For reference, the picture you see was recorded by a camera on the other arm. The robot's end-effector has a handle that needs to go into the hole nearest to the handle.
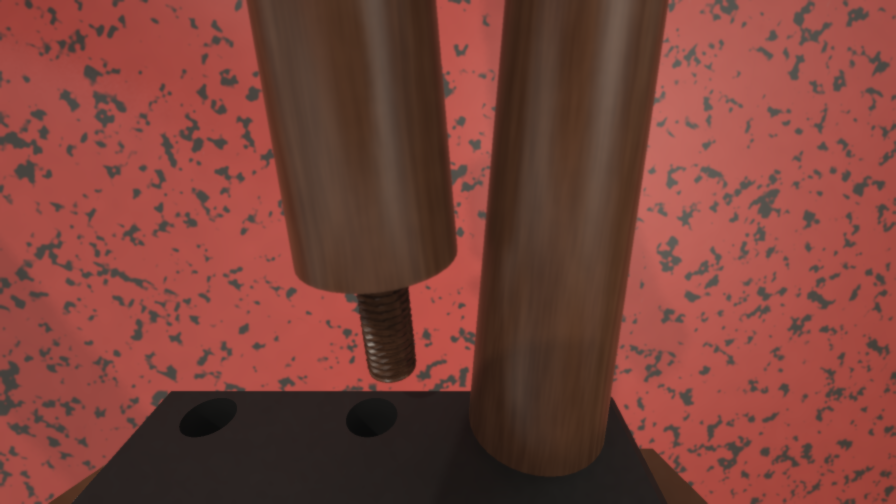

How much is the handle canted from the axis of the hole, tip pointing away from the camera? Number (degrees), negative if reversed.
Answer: +0.9

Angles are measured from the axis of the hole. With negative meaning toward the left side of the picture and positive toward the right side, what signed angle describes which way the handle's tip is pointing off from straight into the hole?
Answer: +2.7°
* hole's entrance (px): [371, 416]
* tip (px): [392, 367]
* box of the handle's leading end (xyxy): [369, 351, 416, 383]
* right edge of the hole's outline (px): [397, 412]
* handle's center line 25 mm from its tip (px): [374, 224]
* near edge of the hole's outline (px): [372, 436]
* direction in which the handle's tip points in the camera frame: [0.04, 0.91, 0.42]

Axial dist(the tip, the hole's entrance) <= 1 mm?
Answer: no
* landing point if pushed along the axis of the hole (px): [395, 412]
